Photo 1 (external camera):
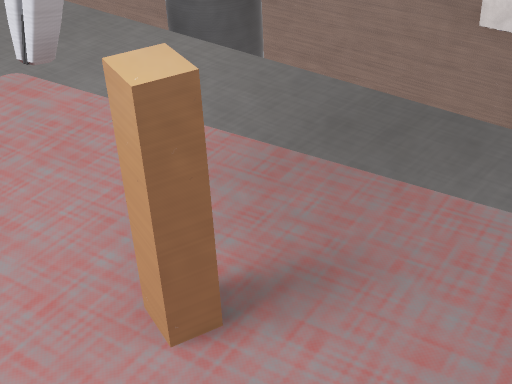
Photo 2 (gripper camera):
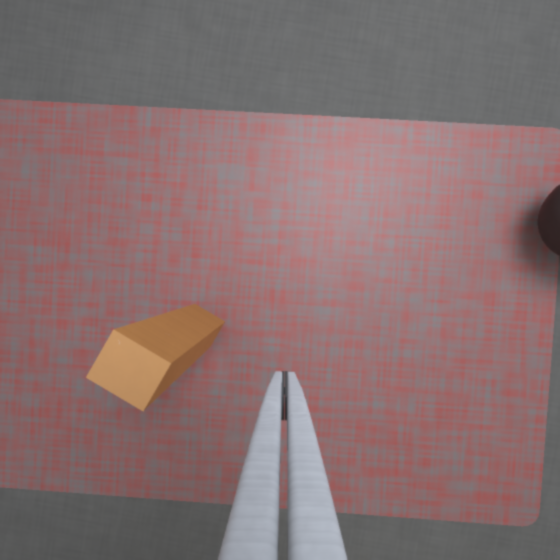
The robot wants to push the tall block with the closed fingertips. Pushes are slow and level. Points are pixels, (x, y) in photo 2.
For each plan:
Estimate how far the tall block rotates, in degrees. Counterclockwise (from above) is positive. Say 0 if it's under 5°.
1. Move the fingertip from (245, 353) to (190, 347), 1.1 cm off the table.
-47
